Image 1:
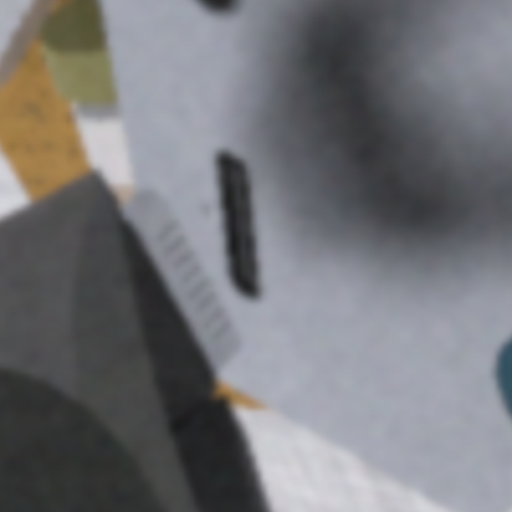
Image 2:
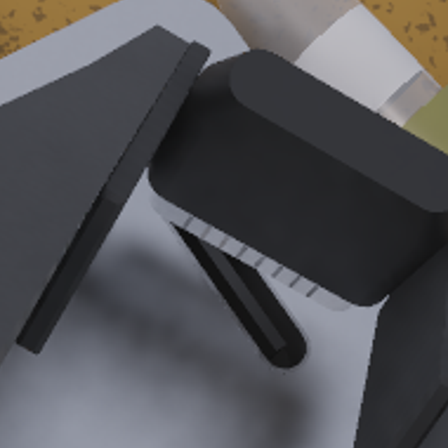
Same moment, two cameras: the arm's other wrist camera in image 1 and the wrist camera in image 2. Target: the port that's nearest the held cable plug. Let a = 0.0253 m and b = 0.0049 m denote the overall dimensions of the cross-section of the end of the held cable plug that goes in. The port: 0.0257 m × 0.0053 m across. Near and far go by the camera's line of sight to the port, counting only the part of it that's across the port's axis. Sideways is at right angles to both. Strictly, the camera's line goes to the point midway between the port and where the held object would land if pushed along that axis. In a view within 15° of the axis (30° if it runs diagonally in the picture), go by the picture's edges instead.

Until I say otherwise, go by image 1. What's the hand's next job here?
Turn the held cable plug 28° clockwise, as seen from its rear end. Then push it straight in.
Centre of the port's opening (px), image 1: (238, 228)
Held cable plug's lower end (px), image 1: (193, 270)
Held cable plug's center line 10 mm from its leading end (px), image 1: (141, 318)
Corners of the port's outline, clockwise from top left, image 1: (214, 146), (247, 161), (261, 304), (230, 288)
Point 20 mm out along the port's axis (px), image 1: (137, 322)
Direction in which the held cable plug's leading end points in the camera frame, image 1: [0.71, -0.58, 0.40]
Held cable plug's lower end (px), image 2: (254, 245)
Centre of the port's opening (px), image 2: (232, 272)
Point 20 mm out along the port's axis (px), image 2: (283, 210)
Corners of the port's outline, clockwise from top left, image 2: (149, 193), (187, 171), (314, 351), (278, 375)
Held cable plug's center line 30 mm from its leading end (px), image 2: (343, 137)
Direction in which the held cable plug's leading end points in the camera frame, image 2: [-0.38, 0.35, 0.86]
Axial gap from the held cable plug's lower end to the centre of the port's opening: 9.1 mm
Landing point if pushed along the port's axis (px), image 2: (232, 272)
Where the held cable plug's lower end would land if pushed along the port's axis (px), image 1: (238, 228)

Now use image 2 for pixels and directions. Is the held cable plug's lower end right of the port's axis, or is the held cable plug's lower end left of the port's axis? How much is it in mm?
0.0 mm
